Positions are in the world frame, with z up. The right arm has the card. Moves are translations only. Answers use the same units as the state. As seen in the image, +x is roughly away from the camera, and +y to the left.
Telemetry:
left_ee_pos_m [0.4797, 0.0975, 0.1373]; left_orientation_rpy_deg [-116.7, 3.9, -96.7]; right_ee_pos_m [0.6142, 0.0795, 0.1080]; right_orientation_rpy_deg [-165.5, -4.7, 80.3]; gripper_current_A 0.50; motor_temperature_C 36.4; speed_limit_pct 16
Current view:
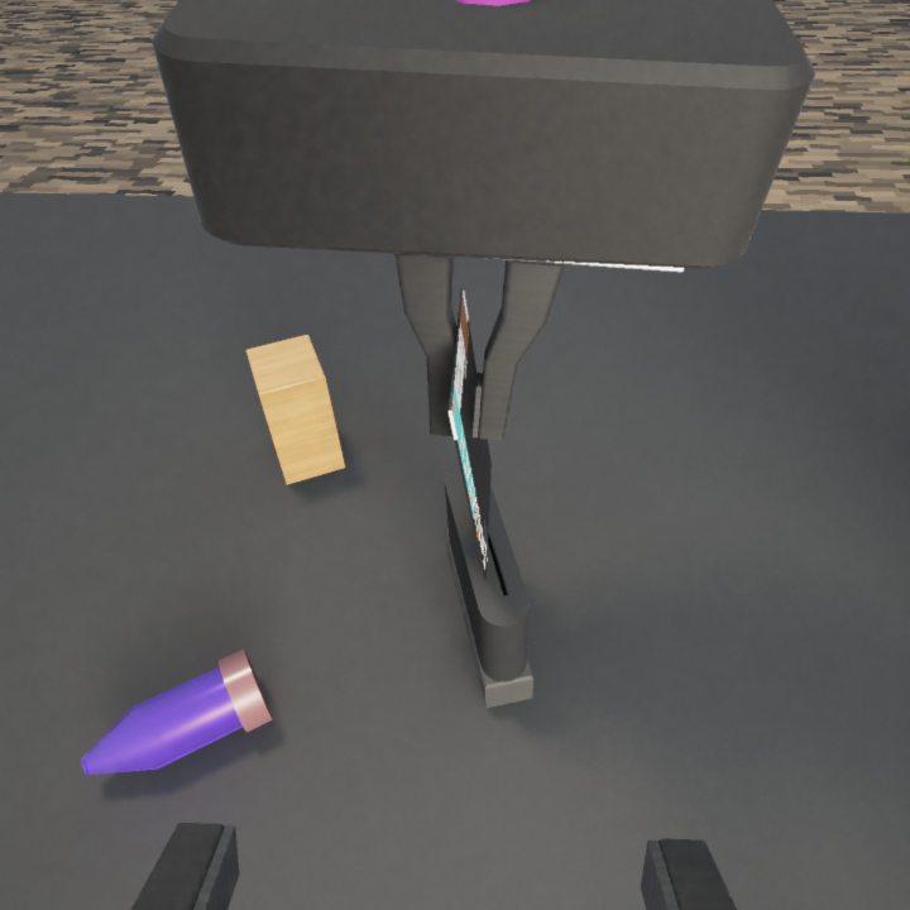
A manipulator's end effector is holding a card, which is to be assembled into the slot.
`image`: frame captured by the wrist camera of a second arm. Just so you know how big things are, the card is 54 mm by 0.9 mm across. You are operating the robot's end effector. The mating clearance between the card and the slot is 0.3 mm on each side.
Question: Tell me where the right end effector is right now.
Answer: [0.6142, 0.0795, 0.1080]

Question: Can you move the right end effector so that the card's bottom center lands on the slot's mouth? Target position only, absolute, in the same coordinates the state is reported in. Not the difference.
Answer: [0.6082, 0.0804, 0.1063]
